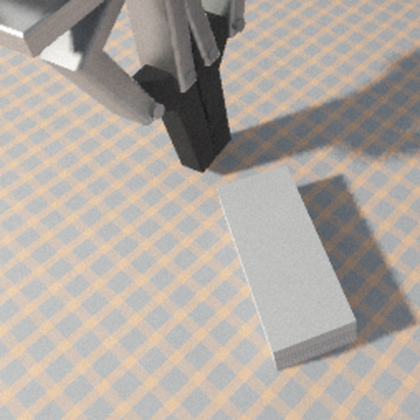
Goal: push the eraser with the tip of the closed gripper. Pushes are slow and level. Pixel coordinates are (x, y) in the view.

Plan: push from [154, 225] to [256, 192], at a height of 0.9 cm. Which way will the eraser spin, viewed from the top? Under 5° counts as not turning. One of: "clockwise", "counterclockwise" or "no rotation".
clockwise

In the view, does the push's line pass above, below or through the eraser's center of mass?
Above it
